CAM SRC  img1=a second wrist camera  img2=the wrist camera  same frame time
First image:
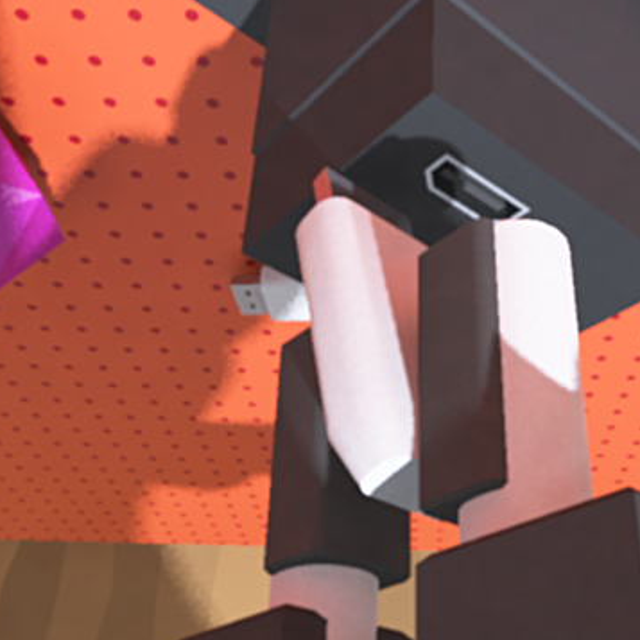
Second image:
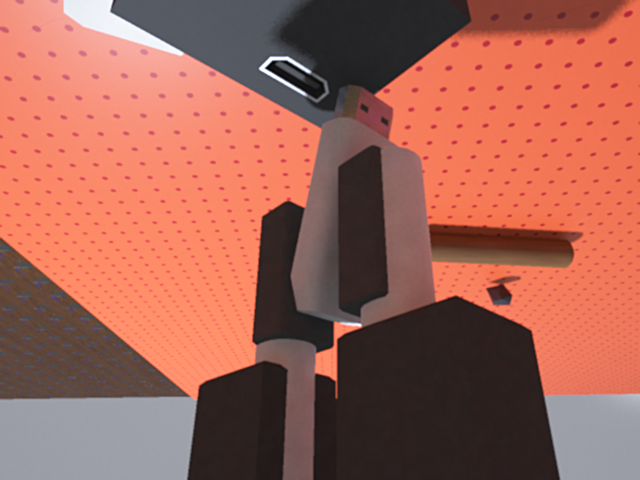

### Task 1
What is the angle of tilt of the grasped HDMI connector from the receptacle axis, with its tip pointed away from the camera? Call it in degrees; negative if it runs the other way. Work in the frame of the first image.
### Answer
12.9

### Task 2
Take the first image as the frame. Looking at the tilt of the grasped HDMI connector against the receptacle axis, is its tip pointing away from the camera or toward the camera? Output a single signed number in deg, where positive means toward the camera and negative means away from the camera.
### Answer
-12.9

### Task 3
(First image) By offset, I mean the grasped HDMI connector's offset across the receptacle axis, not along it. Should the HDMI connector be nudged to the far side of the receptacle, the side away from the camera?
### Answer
Yes

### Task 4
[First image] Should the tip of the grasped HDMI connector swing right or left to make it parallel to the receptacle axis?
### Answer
Right

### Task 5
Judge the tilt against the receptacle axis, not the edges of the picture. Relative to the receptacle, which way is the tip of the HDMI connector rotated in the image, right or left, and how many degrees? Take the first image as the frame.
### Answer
Left, 11.4 degrees
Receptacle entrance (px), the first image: (472, 194)
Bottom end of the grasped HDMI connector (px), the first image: (357, 203)
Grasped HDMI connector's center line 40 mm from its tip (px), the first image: (412, 433)
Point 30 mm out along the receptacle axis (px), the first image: (475, 386)
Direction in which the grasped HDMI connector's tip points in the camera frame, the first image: [-0.16, -0.72, 0.67]
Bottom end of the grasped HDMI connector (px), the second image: (370, 99)
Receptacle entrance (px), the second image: (298, 78)
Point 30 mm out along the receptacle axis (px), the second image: (296, 196)
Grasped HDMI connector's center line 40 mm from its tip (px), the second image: (337, 280)
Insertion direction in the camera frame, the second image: [-0.01, -0.88, 0.47]
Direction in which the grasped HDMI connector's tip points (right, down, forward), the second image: [0.19, -0.95, 0.25]
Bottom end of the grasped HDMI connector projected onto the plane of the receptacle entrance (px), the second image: (369, 85)
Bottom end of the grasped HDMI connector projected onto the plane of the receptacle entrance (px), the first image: (358, 179)

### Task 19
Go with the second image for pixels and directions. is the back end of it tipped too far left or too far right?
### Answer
left
